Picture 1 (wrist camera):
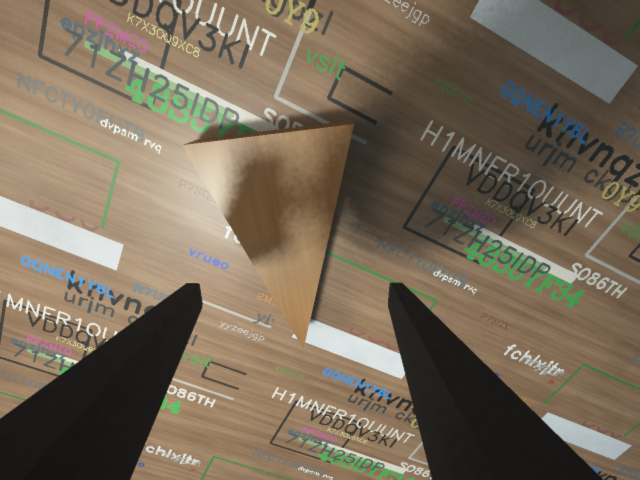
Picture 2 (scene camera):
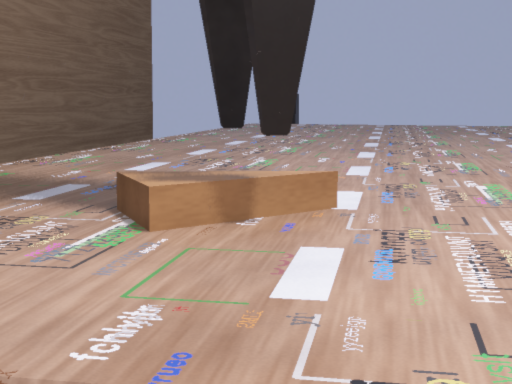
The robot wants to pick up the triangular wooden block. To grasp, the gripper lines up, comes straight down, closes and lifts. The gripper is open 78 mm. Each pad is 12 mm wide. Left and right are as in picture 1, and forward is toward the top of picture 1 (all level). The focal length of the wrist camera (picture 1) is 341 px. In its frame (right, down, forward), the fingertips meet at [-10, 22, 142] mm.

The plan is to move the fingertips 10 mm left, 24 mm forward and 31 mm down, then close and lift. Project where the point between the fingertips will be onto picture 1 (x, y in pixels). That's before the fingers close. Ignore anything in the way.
[276, 215]

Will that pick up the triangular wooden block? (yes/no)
yes

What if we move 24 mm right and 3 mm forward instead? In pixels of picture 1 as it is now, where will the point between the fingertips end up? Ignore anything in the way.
[353, 286]

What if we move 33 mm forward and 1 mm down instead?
[291, 217]
